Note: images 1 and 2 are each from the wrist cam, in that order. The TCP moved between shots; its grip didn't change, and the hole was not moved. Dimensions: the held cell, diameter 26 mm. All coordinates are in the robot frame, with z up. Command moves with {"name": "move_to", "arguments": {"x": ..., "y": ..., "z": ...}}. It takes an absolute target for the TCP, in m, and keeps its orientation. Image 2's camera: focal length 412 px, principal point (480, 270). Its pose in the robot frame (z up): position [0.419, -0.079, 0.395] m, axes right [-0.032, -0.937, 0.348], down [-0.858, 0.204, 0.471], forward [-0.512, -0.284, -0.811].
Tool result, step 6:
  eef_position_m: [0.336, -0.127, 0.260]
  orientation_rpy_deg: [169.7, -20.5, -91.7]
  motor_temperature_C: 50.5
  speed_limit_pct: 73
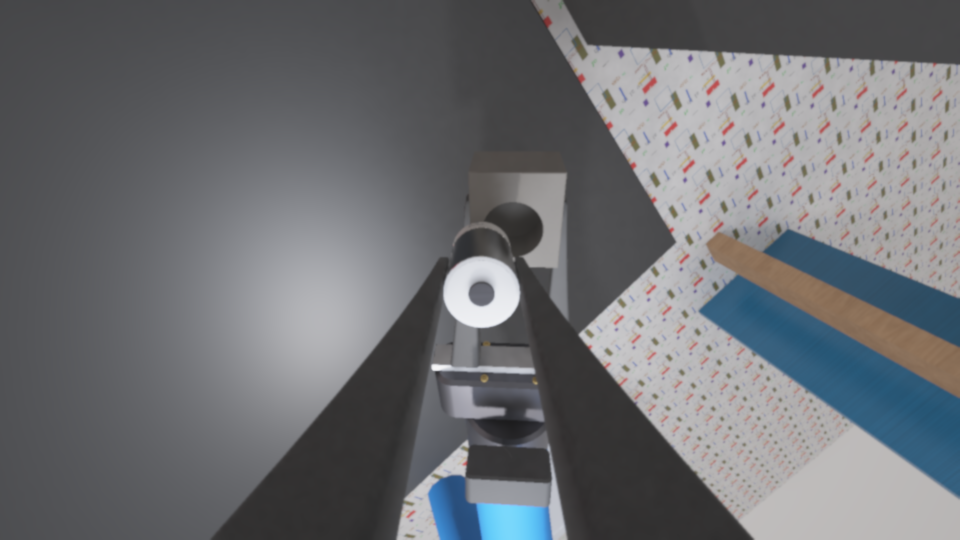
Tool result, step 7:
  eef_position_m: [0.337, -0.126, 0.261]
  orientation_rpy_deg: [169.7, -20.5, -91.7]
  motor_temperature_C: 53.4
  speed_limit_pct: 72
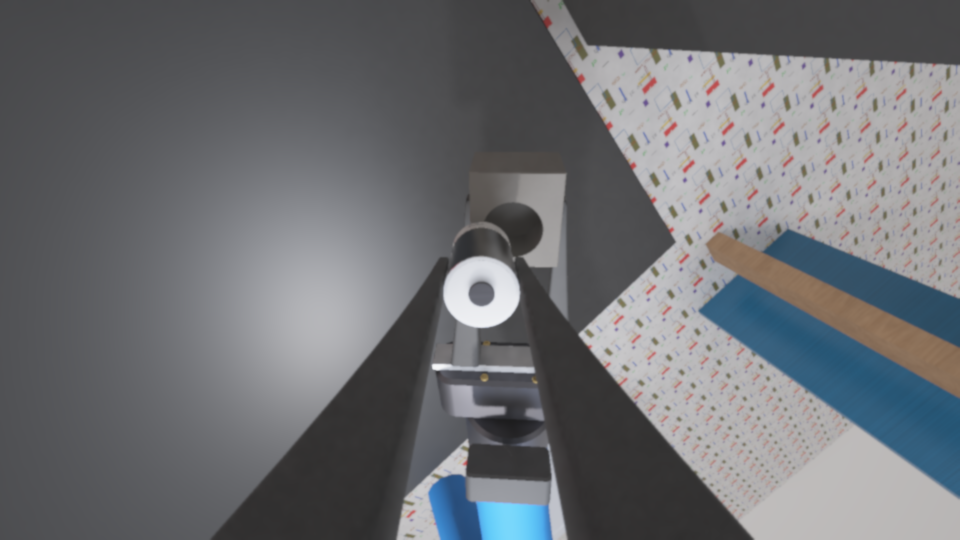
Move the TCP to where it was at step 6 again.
{"name": "move_to", "arguments": {"x": 0.336, "y": -0.127, "z": 0.260}}
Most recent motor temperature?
53.4 C
